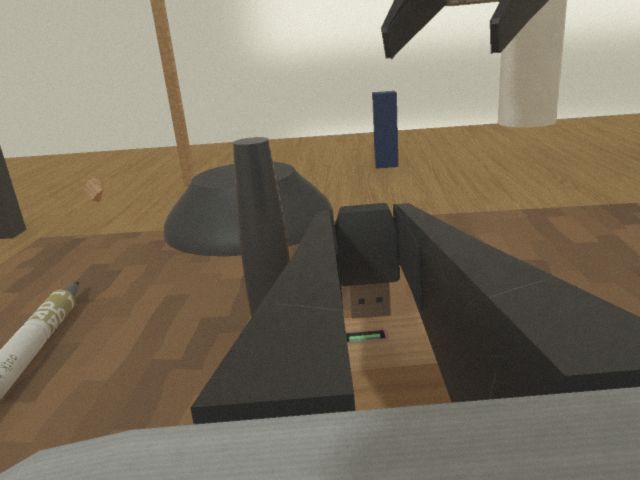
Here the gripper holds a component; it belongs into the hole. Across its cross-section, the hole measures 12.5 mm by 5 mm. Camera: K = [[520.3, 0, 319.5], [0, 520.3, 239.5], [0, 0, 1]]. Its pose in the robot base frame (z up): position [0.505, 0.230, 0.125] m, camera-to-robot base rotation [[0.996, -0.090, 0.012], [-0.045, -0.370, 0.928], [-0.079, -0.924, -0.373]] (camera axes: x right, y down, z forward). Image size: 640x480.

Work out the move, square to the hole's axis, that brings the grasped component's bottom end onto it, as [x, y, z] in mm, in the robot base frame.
[-2.1, 0.0, 0.0]

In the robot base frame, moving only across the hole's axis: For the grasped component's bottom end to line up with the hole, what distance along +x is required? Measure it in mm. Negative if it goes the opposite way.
-2.1

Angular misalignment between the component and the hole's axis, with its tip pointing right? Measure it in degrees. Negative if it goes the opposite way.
0.6

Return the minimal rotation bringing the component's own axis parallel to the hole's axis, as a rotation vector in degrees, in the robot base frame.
[3, 0, 0]

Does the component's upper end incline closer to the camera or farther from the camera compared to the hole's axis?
Farther

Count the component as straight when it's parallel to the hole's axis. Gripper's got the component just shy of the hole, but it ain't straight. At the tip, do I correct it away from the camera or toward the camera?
Away
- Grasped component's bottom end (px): [370, 314]
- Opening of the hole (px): [364, 335]
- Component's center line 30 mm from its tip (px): [365, 220]
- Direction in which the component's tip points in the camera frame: [0.09, 0.94, 0.32]
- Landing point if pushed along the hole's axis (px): [371, 335]
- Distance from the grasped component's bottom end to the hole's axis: 2.1 mm
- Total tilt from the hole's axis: 3.4°
